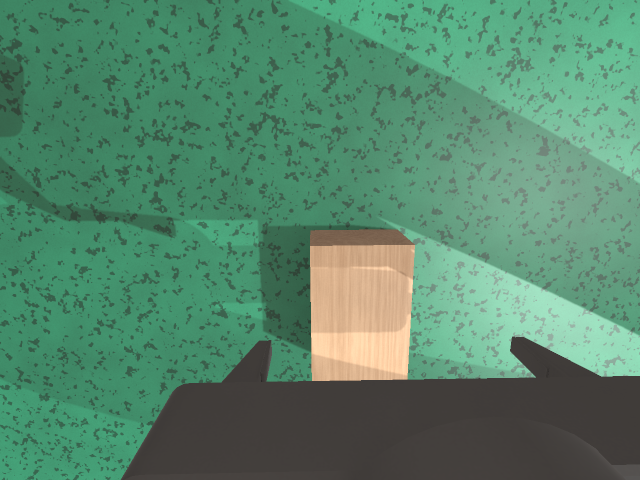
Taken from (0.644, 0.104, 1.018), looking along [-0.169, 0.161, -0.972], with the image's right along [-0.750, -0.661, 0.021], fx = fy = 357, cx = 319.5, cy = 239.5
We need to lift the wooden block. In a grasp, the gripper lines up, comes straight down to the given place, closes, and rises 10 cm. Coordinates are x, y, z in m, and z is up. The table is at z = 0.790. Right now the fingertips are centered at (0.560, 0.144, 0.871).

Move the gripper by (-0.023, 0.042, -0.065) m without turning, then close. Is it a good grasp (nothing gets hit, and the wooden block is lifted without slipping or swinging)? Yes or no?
Yes

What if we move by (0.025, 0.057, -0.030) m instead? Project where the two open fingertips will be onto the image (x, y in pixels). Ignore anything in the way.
(177, 362) and (375, 359)

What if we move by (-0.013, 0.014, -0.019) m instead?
(278, 361) and (487, 358)
